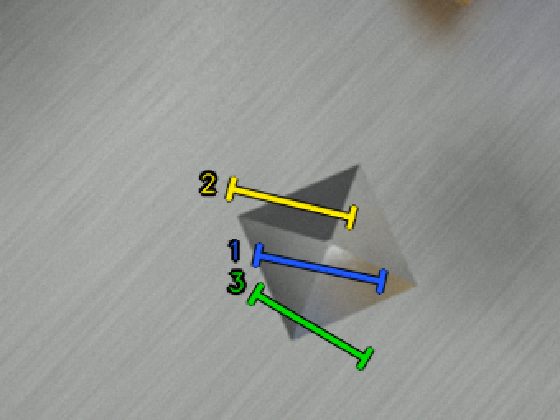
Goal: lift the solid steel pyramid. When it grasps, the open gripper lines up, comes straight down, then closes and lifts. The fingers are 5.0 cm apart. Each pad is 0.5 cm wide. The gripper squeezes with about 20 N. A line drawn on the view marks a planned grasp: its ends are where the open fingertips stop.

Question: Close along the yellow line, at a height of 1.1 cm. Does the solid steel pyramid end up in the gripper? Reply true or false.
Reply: false
